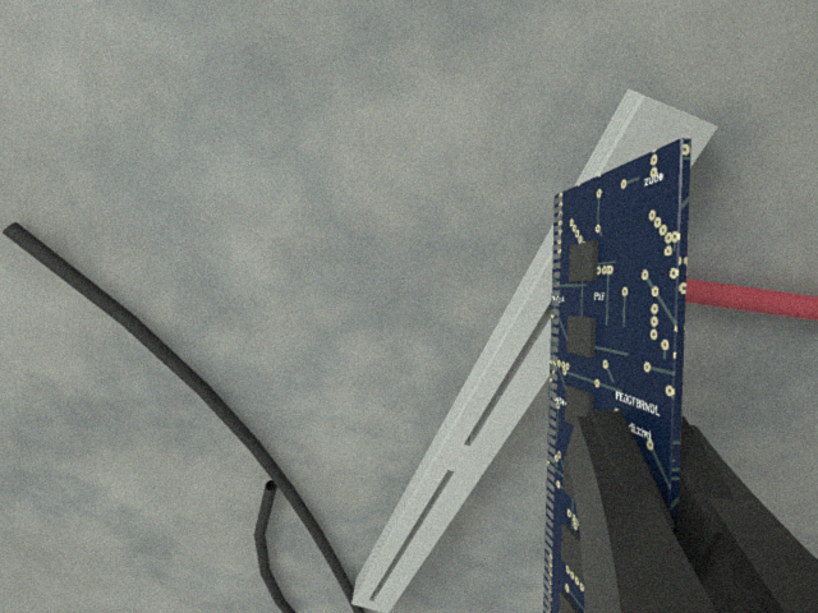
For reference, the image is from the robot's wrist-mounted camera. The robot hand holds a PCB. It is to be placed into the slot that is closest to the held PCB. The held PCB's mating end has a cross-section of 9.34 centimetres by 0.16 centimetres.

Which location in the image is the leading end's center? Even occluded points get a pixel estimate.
(551, 407)

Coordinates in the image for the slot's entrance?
(534, 335)

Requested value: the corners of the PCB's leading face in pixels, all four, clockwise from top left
(553, 206), (560, 206), (549, 603), (542, 604)

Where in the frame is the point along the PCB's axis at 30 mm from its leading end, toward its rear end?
(634, 452)

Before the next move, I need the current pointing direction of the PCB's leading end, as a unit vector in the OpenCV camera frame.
[-0.14, -0.03, 0.99]

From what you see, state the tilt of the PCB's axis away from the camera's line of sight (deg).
28 degrees

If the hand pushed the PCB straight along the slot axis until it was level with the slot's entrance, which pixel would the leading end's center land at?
(534, 334)

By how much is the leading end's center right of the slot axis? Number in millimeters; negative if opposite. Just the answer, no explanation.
0

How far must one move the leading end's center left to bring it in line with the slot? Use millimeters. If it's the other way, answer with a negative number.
0

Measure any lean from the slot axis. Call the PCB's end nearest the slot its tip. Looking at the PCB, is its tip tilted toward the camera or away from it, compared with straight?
away

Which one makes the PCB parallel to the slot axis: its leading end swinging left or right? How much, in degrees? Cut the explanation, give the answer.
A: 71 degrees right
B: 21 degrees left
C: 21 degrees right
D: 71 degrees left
C

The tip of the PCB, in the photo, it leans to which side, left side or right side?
left

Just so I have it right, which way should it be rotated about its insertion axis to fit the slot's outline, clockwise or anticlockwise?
Clockwise

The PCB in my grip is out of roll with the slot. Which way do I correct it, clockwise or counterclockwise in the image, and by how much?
Clockwise, by 17°.
